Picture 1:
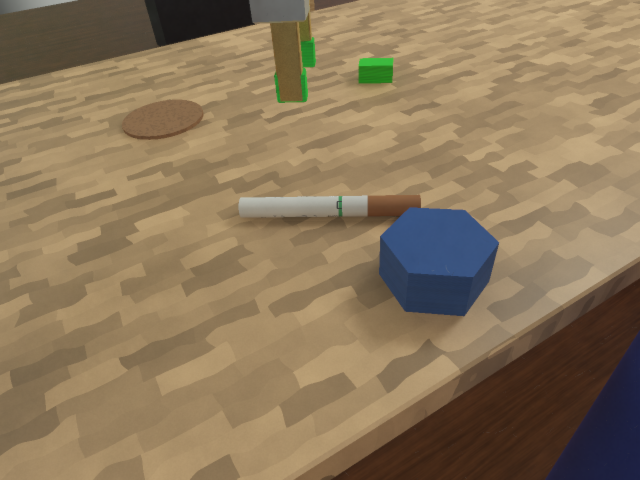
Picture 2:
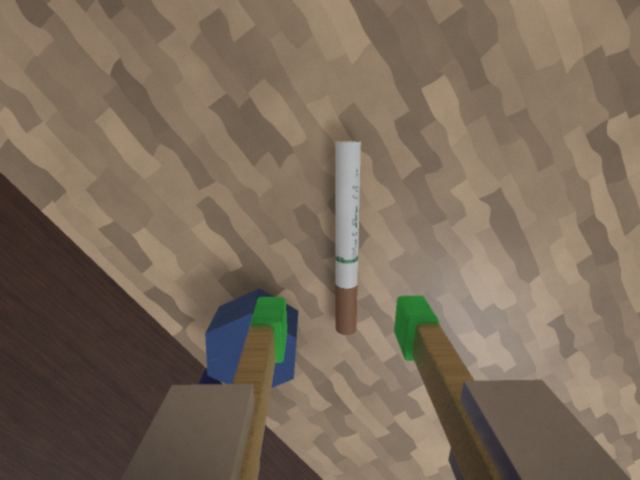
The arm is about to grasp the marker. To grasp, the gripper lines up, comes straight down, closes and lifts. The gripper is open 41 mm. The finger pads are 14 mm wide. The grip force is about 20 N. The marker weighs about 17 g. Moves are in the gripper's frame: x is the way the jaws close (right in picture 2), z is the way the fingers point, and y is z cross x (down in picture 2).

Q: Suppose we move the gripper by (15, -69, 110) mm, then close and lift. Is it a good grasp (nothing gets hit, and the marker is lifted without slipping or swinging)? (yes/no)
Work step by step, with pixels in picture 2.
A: Open fingertips: (320, 121) and (385, 121)
Their height above the table: 4 mm
Way in: clear.
Between the pads: nothing. They close 5 mm to the side of it.
Answer: no
